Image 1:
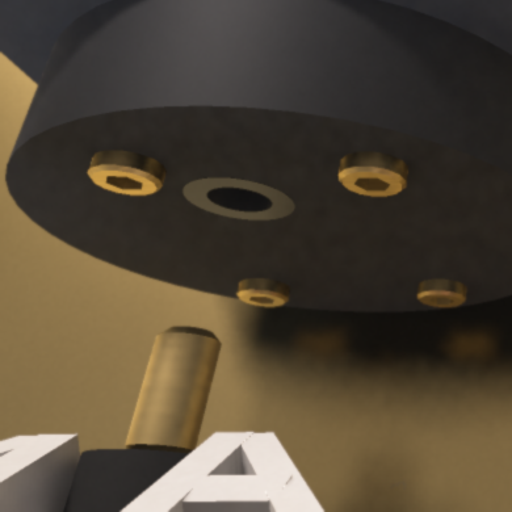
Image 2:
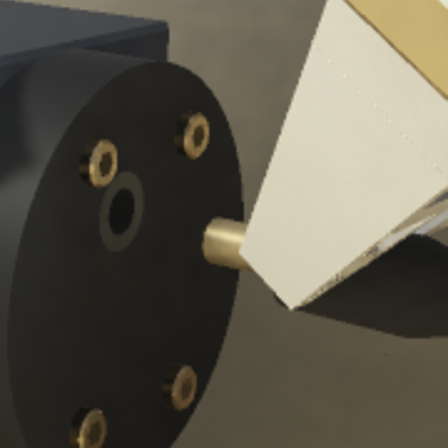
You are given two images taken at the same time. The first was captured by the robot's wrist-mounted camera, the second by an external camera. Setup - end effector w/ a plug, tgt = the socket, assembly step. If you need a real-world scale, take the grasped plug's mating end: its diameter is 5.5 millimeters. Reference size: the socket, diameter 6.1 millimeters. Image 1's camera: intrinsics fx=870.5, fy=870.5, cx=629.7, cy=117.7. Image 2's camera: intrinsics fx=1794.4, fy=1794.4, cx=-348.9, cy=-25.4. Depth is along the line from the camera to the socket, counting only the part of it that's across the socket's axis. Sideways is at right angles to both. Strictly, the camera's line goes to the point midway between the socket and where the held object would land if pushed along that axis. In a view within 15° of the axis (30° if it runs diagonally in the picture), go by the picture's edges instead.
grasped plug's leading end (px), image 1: (191,331)
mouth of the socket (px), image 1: (240,199)
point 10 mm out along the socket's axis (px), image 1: (216,298)
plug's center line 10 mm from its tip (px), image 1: (160,447)
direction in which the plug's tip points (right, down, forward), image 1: [0.02, -0.87, 0.49]
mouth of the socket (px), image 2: (121,211)
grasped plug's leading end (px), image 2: (209,238)
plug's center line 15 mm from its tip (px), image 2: (327,266)
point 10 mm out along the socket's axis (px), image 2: (193,227)
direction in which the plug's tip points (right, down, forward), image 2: [-0.68, -0.10, 0.72]
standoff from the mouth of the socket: 13.0 mm
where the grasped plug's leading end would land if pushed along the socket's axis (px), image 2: (113,217)
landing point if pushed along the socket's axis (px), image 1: (224,201)
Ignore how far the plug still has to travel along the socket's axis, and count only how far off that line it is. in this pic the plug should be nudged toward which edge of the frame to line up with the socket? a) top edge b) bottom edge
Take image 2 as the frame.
a
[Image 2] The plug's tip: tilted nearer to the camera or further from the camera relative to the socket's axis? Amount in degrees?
1 deg further
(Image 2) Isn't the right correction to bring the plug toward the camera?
No
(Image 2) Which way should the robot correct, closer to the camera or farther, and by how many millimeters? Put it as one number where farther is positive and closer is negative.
+1.5 mm
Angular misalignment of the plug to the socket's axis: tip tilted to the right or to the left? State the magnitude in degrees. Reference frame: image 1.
1 deg right
